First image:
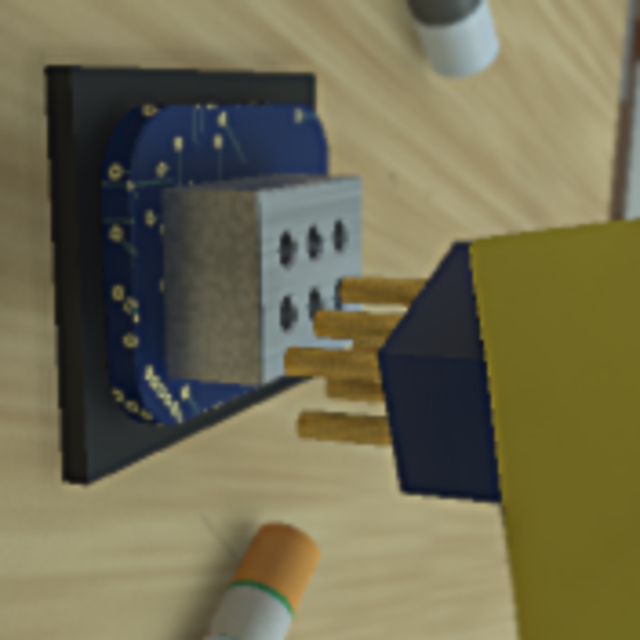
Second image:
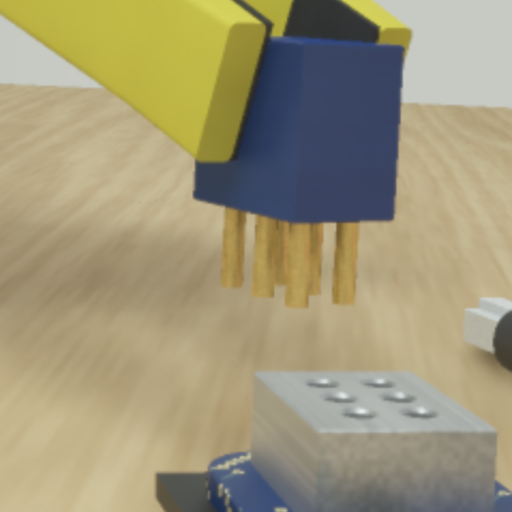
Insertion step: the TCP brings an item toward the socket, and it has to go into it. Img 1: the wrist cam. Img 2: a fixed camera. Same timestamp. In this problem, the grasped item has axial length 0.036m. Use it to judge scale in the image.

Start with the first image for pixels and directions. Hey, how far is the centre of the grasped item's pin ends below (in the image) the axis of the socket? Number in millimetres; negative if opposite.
9.7
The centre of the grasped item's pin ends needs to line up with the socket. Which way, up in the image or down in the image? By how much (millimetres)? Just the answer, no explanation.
Up, 9.7 mm
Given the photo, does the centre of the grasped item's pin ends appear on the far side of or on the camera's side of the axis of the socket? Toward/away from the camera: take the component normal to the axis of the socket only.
Camera's side
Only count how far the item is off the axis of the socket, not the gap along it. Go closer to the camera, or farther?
Farther.
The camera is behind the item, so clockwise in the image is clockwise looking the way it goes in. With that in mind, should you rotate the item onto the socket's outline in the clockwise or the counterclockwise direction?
Rotate it in the clockwise direction.
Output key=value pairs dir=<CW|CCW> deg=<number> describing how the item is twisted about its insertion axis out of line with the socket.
dir=CCW deg=20
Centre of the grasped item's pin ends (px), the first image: (325, 354)
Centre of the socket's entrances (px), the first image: (316, 273)
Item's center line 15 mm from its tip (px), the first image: (452, 363)
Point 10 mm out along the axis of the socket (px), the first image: (389, 276)
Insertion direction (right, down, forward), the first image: [-0.93, -0.06, 0.38]
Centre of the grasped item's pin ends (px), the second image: (286, 294)
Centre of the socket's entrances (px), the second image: (368, 397)
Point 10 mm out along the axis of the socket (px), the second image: (372, 322)
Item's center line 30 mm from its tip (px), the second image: (297, 83)
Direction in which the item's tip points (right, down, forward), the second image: [-0.05, 1.00, 0.05]
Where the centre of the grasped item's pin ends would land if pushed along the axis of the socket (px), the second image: (282, 364)
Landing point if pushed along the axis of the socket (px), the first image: (245, 348)
